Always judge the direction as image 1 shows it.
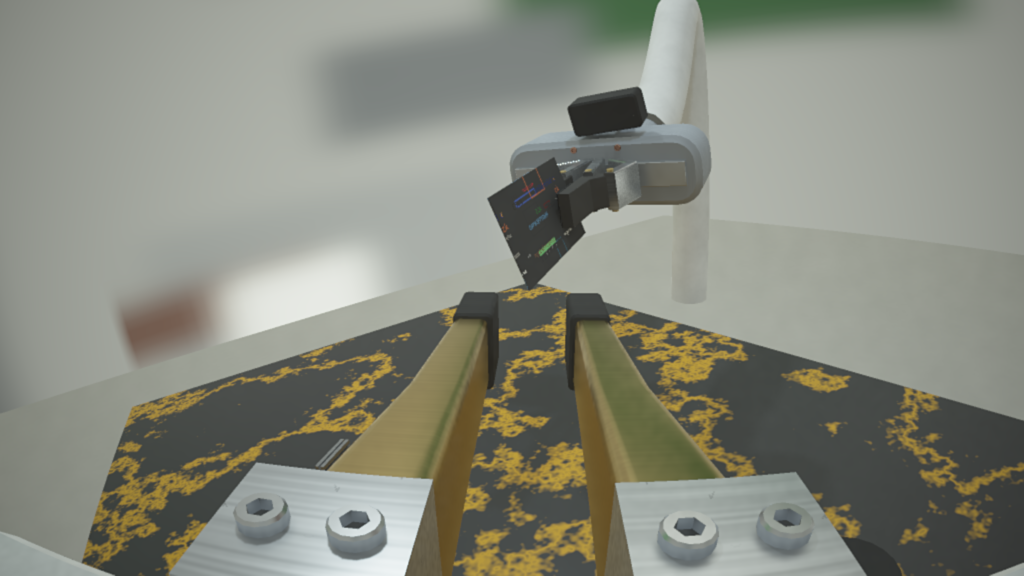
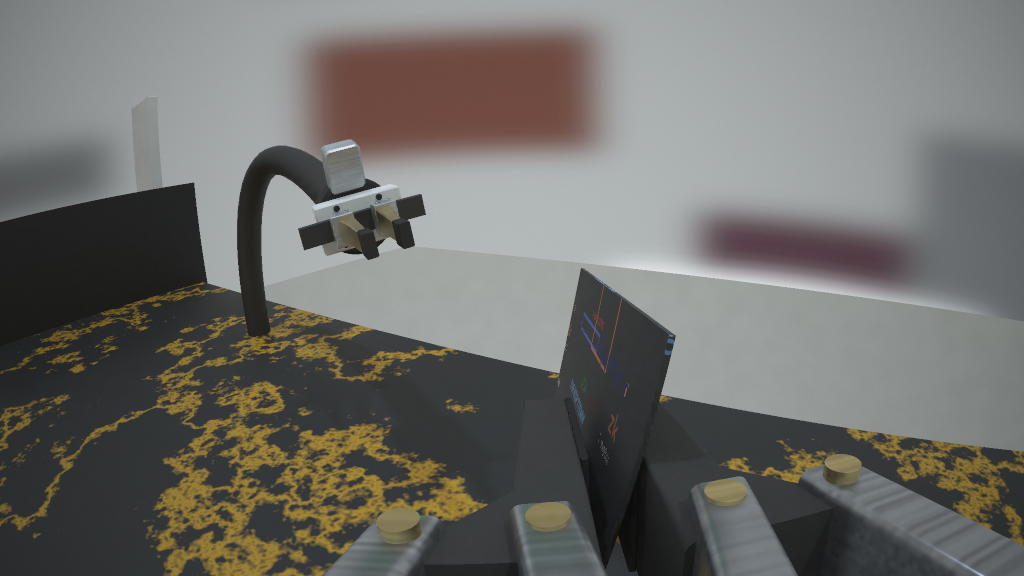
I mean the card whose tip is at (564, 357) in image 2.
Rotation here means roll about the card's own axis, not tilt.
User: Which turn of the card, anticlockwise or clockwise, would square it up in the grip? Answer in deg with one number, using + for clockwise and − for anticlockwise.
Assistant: 15
